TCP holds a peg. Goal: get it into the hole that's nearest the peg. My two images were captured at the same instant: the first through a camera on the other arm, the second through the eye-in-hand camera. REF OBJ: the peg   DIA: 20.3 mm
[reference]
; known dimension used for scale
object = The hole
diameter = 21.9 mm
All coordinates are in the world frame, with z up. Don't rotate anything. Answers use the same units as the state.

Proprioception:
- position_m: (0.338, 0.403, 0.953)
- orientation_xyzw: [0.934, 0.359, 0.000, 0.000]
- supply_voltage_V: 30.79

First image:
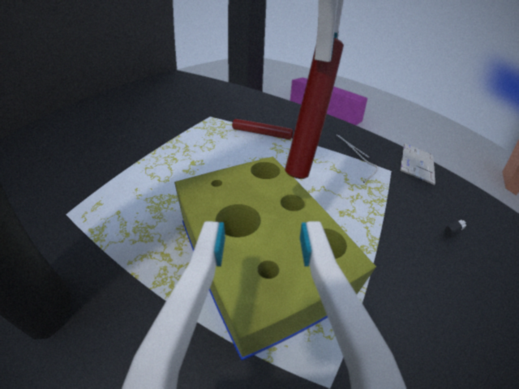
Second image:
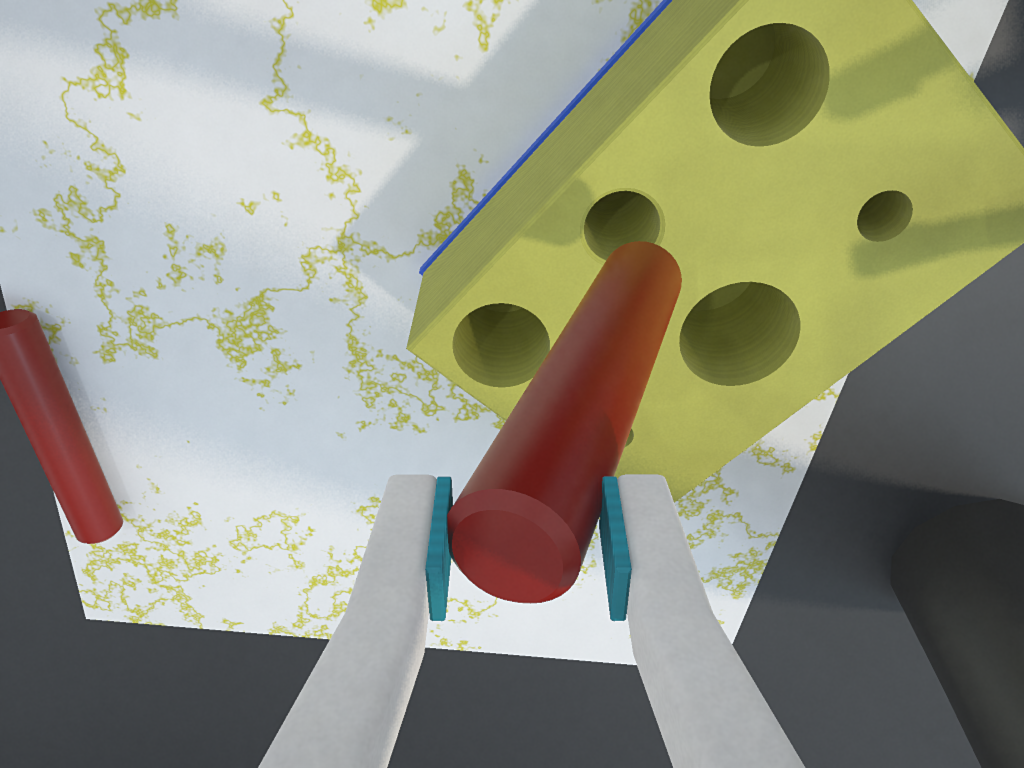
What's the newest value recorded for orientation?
[0.934, 0.359, 0.000, 0.000]
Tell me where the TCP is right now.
(0.338, 0.403, 0.953)
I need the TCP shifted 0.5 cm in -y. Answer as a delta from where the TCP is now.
(0.000, -0.005, 0.000)
